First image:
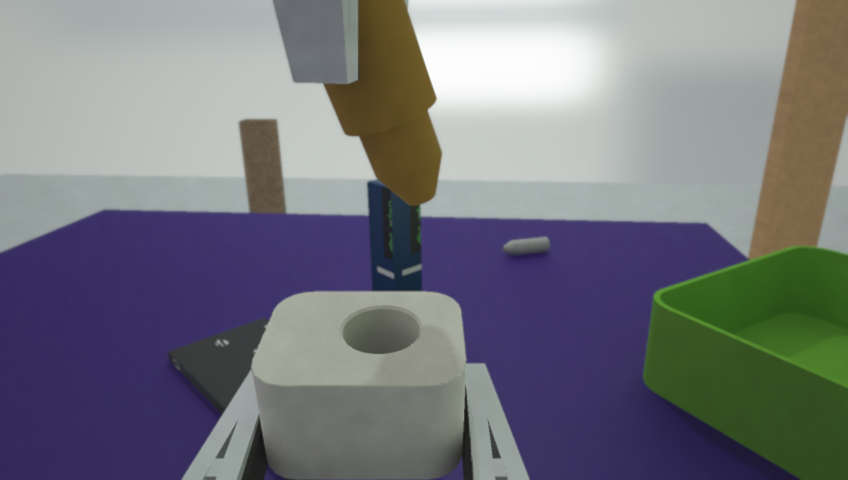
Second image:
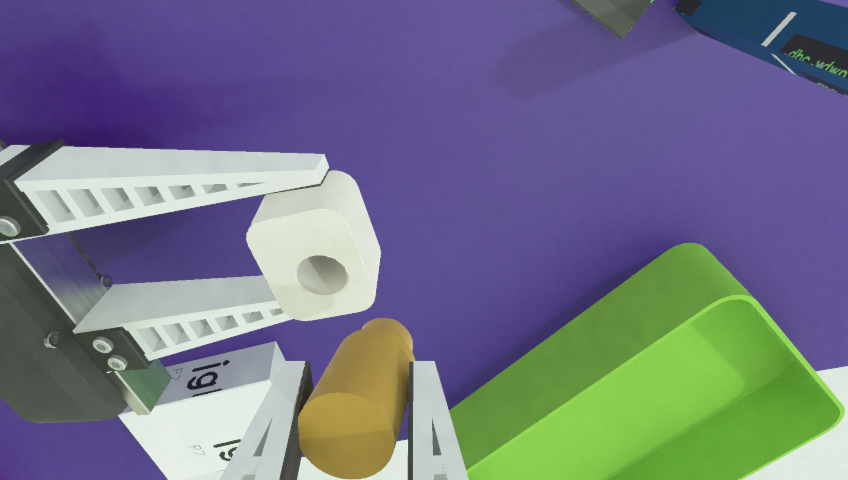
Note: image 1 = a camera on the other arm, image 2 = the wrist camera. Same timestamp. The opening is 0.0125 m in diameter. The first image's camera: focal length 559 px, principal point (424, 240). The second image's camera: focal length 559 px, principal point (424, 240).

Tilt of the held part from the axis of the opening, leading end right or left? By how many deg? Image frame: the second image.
right, 10°
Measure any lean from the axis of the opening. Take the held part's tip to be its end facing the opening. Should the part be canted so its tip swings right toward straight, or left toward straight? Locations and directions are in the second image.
Left
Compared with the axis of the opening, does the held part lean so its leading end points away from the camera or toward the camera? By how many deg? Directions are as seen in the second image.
away, 16°
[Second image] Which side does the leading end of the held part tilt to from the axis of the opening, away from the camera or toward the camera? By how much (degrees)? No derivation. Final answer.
away, 16°
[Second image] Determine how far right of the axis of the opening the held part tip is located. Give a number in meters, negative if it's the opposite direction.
0.018
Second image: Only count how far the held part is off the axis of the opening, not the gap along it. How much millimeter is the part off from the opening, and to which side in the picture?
18 mm to the right
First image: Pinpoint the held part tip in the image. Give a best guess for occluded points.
(421, 197)
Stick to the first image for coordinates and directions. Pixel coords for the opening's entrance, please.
(381, 328)
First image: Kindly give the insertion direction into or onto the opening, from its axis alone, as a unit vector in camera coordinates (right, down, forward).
[0.00, 0.90, 0.44]
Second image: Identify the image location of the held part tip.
(390, 329)
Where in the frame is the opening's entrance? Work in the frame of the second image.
(321, 277)
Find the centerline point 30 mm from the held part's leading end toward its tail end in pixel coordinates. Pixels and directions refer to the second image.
(357, 407)
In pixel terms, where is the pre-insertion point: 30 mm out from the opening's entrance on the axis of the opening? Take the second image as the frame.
(296, 371)
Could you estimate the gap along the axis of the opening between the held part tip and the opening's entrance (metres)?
0.016 m
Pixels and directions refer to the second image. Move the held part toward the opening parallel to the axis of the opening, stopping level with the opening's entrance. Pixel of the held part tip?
(394, 284)
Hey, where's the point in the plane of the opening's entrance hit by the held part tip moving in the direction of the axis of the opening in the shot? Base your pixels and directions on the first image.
(421, 275)
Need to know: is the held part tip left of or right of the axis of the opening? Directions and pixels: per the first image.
right
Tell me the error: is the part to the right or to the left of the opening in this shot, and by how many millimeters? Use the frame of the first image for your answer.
To the right, 7 millimeters
